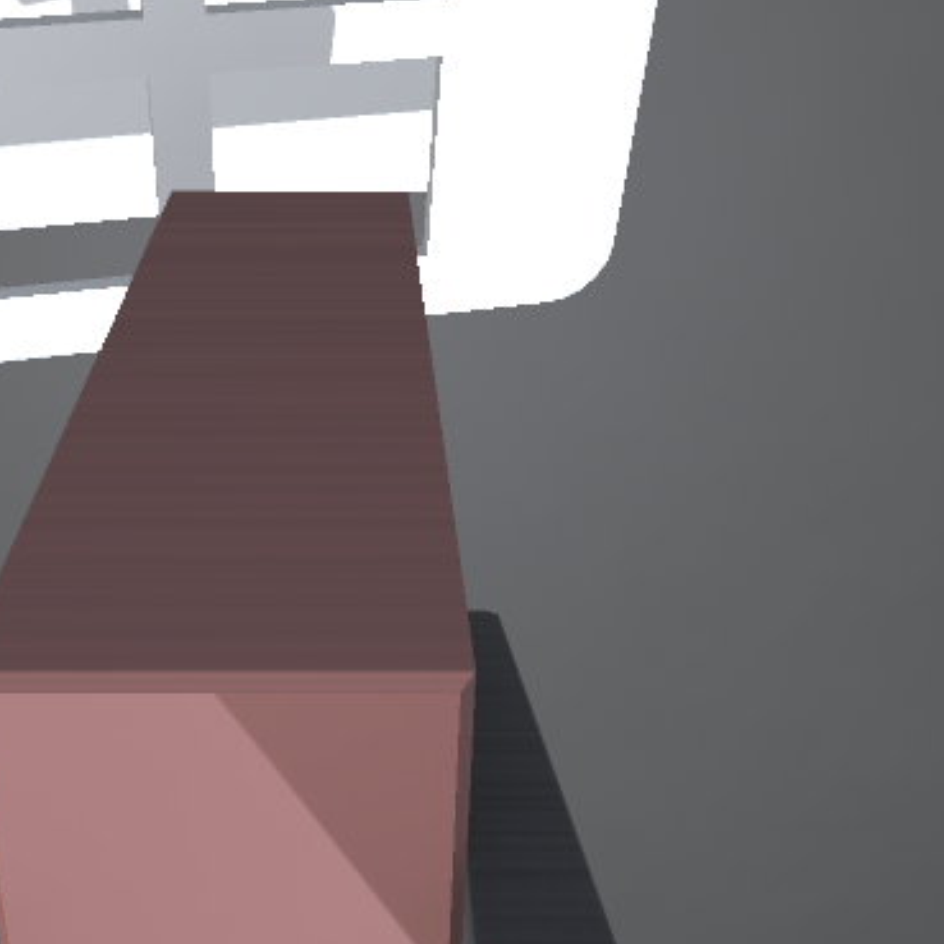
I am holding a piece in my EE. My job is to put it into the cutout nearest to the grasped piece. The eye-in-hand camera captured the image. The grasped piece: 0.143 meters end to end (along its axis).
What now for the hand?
Tilt the piece's tail end 7° right and 19° farther from the camera, pivoting on its leading end. Move the piece 13.6 mm right and 2.5 mm closer to the camera. Then push it straight in.
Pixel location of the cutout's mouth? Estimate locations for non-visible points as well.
x=326, y=171
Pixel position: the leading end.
x=292, y=301
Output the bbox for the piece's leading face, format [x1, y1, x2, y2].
[180, 195, 400, 399]
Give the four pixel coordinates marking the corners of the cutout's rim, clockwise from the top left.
x=209, y=73, x=442, y=55, x=428, y=255, x=219, y=277
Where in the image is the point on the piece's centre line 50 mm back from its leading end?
x=279, y=418
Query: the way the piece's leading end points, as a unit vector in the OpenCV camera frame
[0.00, -0.46, 0.89]
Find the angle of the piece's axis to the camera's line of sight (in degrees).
19°
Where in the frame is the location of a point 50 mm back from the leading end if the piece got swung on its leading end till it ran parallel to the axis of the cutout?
x=355, y=495
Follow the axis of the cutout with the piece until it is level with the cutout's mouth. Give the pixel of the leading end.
x=262, y=207
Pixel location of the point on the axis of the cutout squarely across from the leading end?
x=363, y=262
